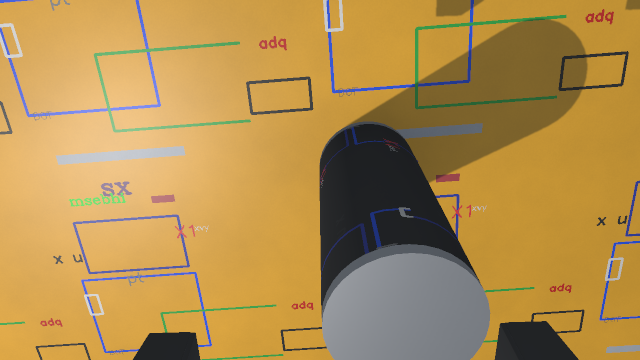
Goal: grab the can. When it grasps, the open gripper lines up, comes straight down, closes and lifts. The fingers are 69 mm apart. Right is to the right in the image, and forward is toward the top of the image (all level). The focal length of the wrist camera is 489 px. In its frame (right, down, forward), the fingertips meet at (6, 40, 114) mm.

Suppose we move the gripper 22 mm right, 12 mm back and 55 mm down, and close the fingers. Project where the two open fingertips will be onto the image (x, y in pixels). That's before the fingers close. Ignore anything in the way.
(300, 265) and (499, 258)

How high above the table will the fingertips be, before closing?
113 mm

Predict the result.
It's held firmly, and lifts cleanly.

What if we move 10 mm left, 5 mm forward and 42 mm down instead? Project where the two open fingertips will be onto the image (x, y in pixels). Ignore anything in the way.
(195, 243) and (419, 236)

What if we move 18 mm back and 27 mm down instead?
(223, 336) and (455, 329)
